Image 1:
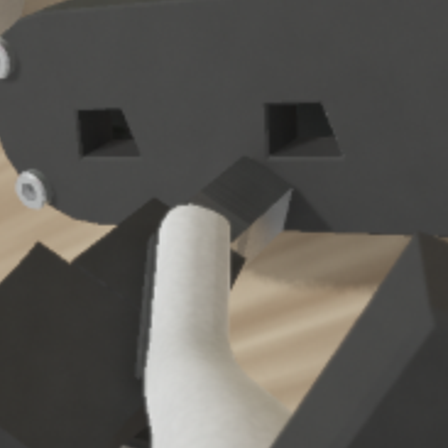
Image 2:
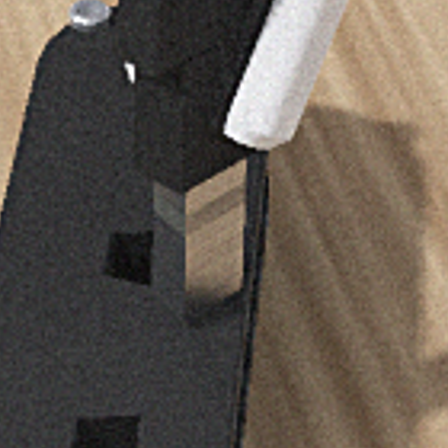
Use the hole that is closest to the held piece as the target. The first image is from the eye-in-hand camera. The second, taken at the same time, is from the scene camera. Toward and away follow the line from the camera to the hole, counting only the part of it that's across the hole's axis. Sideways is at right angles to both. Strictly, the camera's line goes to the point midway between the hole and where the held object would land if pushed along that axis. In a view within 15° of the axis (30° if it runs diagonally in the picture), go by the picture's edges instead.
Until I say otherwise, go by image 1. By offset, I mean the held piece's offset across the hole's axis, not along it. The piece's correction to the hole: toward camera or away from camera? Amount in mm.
Toward camera, 9 mm.
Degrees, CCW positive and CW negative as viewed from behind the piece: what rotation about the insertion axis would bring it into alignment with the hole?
37.5°
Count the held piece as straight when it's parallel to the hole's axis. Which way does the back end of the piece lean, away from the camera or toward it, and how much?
Toward the camera, 6.2 degrees.
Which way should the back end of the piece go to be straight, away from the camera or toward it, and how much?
Away from the camera, 6.2 degrees.
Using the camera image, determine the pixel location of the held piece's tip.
(260, 189)
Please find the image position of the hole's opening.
(298, 131)
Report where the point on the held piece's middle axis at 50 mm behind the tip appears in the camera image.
(17, 402)
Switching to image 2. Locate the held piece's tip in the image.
(193, 295)
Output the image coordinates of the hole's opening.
(137, 254)
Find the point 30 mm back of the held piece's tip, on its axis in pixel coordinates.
(198, 66)
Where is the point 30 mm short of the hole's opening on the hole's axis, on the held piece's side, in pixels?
(137, 46)
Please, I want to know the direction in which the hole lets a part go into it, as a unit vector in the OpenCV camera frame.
[0.03, 0.82, 0.58]
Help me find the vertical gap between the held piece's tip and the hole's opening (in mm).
1 mm
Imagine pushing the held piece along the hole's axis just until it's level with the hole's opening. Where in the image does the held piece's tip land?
(193, 300)
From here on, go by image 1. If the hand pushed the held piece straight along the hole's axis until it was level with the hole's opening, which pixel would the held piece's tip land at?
(263, 186)
